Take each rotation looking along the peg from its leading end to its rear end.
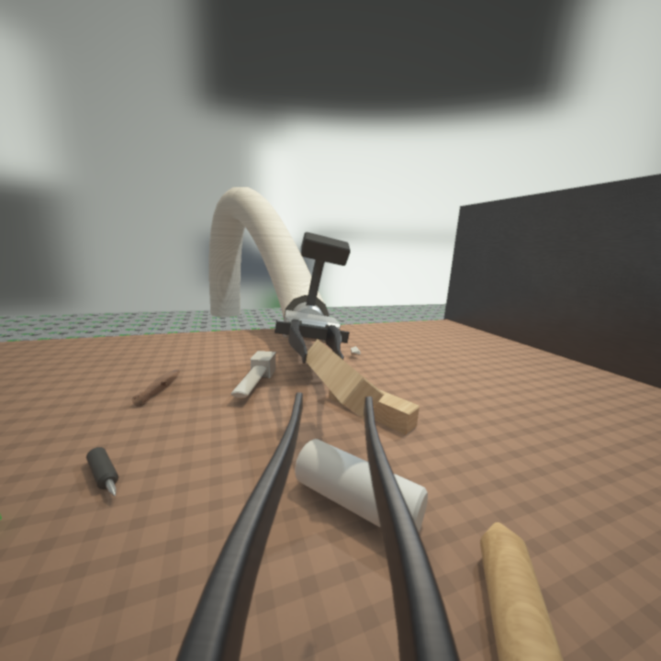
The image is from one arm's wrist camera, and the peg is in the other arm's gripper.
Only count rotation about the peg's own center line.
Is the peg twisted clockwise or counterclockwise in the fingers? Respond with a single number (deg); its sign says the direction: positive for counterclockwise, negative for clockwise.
-31.6

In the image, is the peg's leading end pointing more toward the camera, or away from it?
toward
